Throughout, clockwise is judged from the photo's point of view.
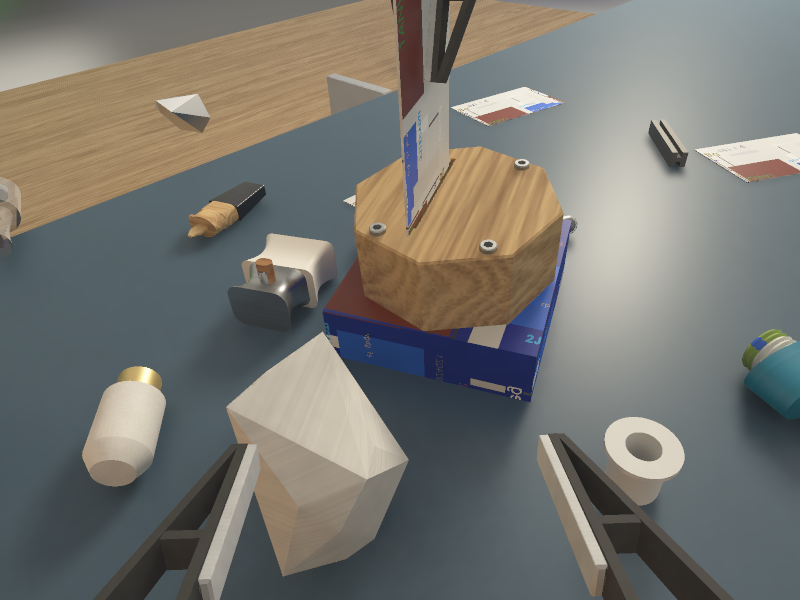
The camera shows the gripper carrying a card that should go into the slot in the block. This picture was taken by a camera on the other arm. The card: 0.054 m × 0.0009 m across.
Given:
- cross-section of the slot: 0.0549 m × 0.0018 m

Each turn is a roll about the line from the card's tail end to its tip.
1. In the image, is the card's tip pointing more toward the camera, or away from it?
Away

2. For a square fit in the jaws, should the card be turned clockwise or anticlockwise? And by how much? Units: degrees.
Clockwise, 2°
